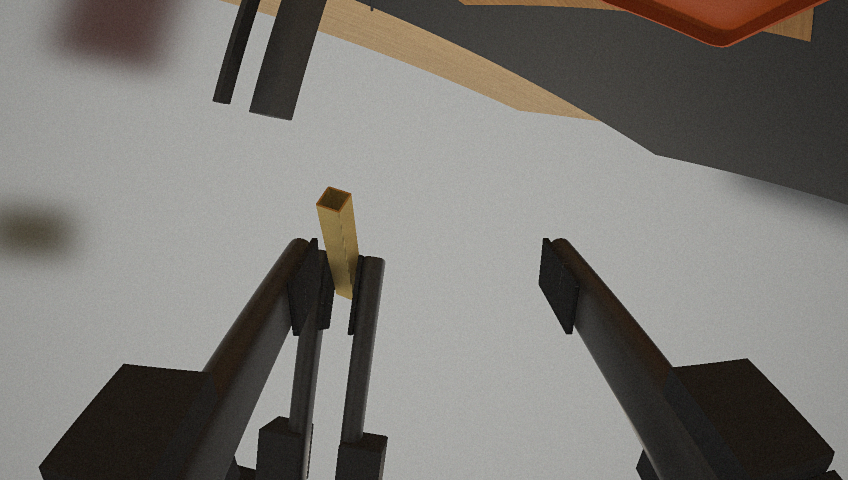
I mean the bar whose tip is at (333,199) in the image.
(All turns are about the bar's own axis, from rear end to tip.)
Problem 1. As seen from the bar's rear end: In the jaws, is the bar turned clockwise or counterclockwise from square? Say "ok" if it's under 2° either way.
counterclockwise
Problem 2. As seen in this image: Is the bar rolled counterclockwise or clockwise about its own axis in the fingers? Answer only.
clockwise
